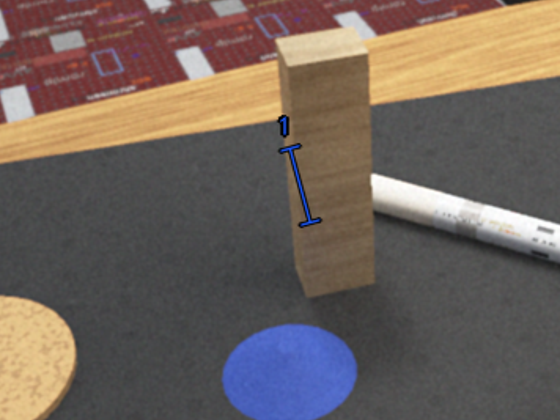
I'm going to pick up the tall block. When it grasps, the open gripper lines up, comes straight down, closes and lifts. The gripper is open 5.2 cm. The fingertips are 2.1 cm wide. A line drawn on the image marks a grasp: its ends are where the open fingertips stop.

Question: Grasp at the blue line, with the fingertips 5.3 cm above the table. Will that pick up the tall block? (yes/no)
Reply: yes
